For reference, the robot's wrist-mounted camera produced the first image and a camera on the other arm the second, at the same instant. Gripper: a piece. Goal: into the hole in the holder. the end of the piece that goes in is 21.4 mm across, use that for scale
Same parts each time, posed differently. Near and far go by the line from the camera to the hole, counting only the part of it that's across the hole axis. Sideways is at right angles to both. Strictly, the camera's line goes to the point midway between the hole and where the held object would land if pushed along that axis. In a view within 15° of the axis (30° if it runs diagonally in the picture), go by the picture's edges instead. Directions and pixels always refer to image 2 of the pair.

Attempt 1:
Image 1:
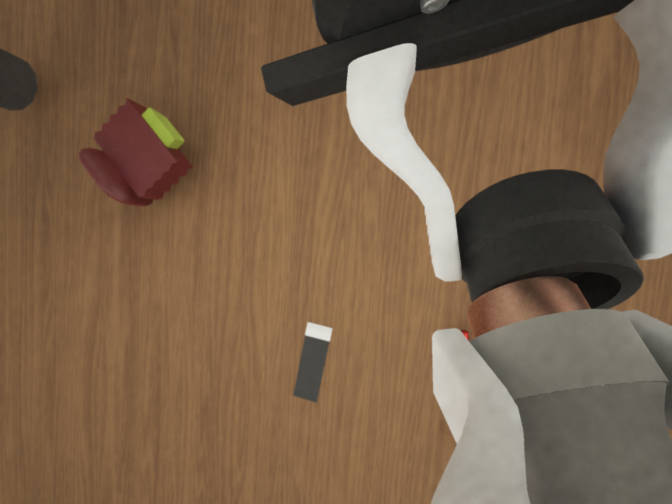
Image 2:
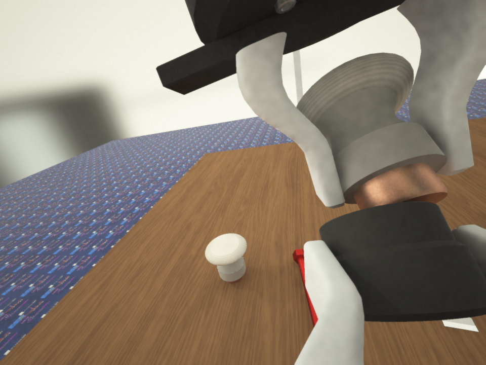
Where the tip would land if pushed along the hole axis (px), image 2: (406, 213)
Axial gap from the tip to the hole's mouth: 1.3 mm

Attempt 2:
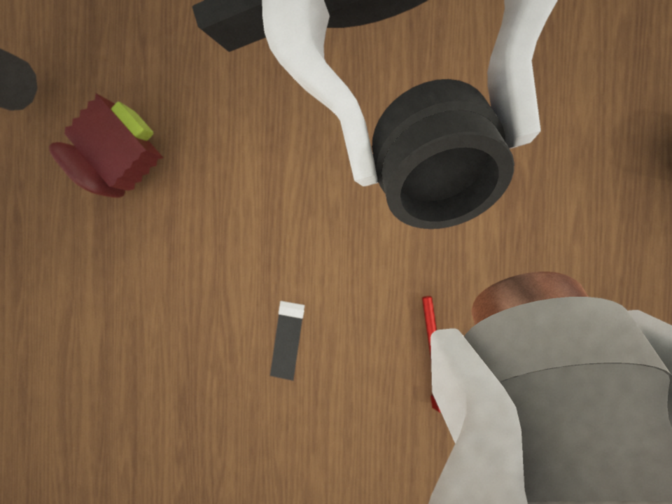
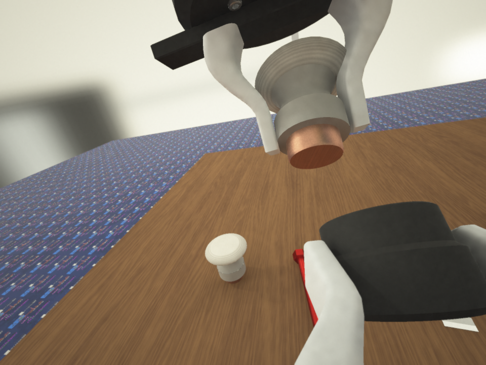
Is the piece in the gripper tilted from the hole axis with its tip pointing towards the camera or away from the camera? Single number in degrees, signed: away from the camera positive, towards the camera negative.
3.4
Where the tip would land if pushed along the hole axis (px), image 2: (336, 231)
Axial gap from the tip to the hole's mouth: 29.3 mm

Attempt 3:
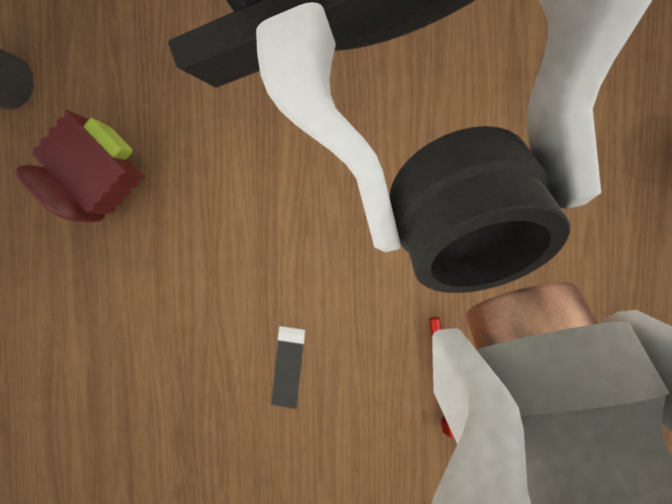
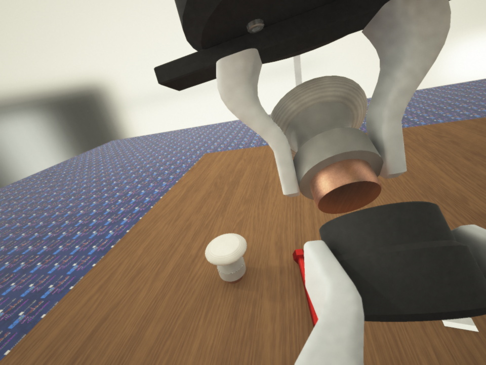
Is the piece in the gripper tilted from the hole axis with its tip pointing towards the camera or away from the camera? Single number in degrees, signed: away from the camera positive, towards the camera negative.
-8.3
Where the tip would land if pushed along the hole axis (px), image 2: (357, 225)
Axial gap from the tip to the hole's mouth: 9.1 mm

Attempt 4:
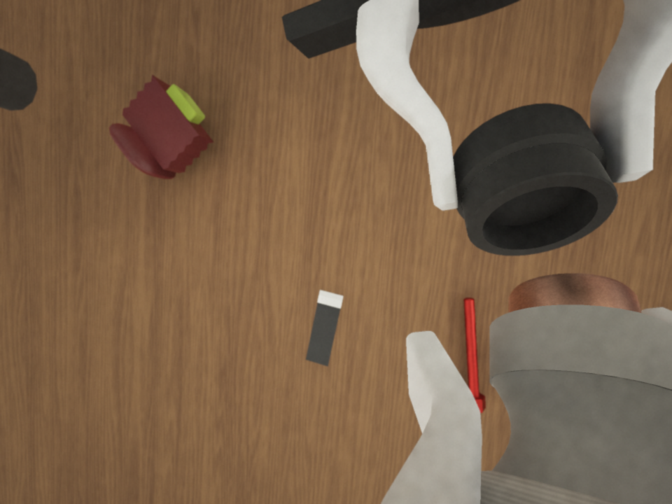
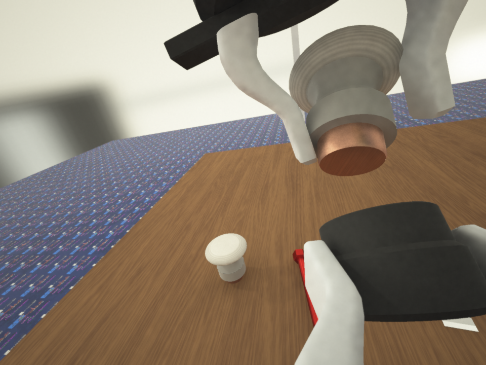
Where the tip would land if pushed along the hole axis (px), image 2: (371, 220)
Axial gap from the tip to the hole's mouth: 20.5 mm
